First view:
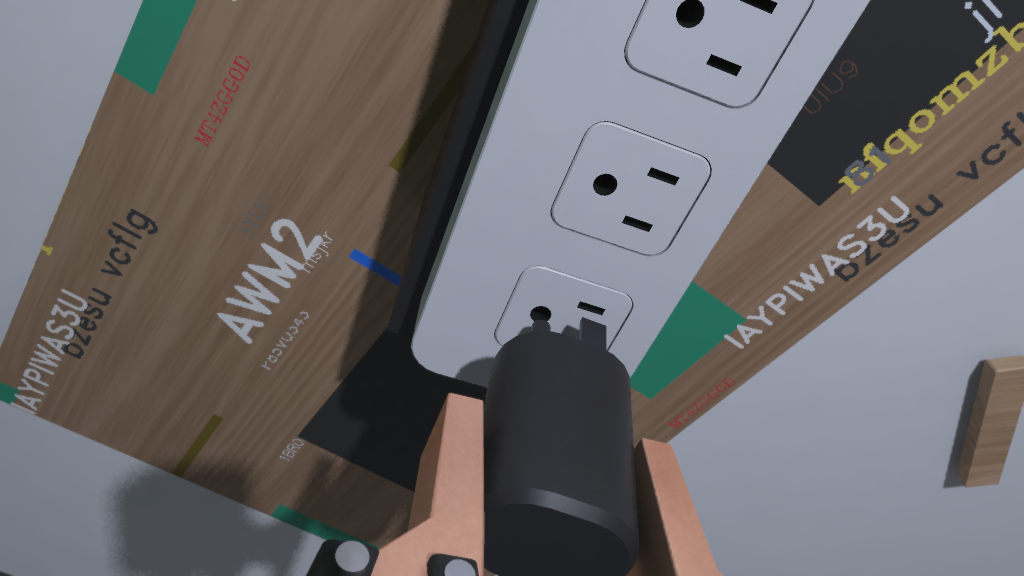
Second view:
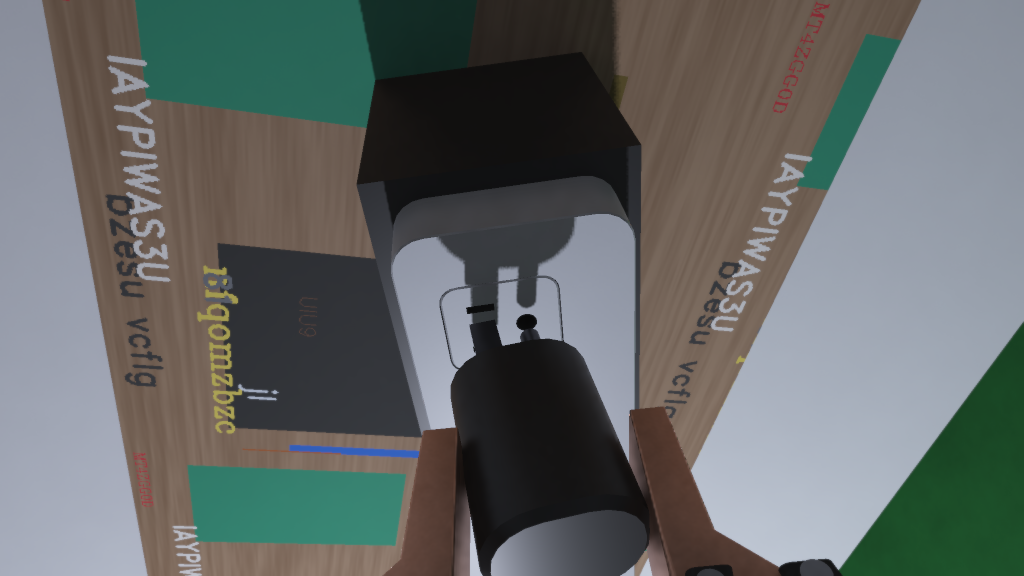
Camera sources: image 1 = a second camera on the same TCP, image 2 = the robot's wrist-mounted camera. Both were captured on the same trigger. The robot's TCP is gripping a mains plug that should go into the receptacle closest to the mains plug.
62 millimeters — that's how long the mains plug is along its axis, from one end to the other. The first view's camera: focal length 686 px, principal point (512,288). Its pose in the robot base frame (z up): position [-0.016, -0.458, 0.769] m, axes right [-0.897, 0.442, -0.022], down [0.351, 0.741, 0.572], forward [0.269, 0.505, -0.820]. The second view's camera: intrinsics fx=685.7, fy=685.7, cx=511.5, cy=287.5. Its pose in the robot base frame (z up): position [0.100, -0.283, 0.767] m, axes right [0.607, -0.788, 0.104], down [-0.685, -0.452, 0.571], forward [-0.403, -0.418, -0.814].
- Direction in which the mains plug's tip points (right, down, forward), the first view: [0.11, -0.55, 0.83]
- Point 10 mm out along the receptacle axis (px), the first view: (563,346)
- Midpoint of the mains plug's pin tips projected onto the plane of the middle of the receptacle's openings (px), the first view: (562,320)
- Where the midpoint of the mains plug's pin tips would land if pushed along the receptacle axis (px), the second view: (503,326)
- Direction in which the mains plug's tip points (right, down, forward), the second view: [-0.19, -0.55, 0.81]
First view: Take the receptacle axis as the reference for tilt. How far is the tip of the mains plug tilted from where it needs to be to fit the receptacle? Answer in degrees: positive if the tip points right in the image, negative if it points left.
+5°
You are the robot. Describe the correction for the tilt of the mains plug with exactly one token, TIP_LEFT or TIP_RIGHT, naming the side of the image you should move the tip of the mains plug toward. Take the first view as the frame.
TIP_LEFT
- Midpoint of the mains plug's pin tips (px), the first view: (563,334)
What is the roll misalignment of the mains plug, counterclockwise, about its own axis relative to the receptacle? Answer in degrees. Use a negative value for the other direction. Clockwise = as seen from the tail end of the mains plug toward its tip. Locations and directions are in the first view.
0
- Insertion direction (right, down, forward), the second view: [-0.10, -0.57, 0.81]
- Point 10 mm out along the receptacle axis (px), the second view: (507,351)
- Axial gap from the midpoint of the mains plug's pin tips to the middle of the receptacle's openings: 5.5 mm
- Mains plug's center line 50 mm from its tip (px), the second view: (554,502)
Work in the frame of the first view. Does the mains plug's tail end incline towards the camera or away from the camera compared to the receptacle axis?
Towards
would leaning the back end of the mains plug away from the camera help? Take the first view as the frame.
yes
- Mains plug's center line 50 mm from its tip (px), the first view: (551,497)
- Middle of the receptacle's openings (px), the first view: (562,321)
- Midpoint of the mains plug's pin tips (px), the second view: (505,339)
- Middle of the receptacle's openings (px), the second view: (503,325)
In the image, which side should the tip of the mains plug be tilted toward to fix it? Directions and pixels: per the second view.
Right
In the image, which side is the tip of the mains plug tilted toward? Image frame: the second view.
Left
